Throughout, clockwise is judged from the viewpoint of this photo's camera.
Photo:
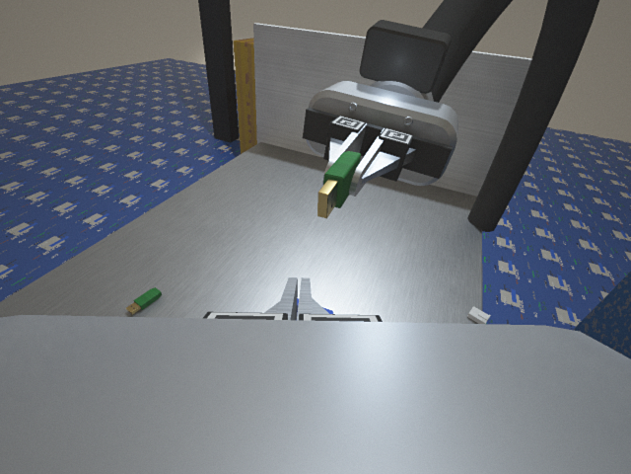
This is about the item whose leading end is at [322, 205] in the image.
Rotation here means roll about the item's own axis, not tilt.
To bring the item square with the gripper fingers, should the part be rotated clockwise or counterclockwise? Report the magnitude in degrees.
6.7° clockwise
